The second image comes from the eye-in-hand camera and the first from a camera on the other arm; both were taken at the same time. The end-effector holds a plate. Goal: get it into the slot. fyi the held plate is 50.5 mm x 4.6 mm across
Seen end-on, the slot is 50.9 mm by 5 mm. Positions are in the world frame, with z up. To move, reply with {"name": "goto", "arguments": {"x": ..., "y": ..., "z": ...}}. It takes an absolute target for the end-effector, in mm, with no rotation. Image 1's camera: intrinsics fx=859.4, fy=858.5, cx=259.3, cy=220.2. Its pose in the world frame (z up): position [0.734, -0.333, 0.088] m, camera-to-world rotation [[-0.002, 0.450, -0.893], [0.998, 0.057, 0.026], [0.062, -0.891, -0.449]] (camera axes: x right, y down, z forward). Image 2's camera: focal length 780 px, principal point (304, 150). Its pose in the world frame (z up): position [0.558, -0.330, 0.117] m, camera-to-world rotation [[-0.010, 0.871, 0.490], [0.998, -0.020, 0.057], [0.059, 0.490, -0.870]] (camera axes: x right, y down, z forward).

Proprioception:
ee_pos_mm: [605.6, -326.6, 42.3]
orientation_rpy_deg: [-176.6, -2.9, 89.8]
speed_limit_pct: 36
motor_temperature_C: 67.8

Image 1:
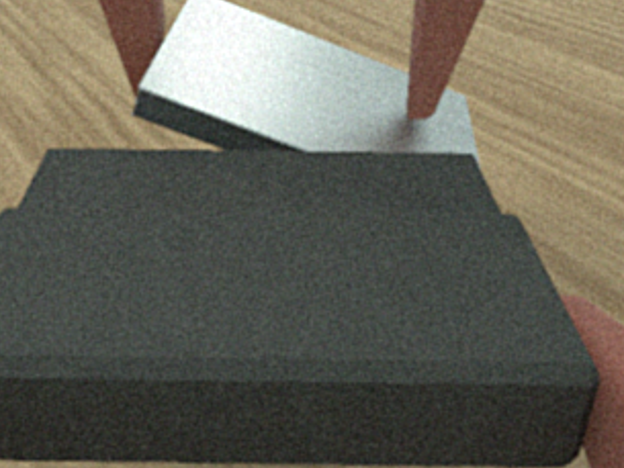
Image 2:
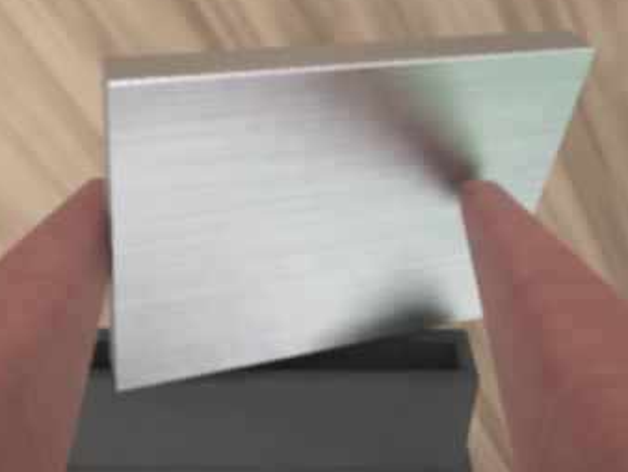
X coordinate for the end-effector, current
605.6 mm
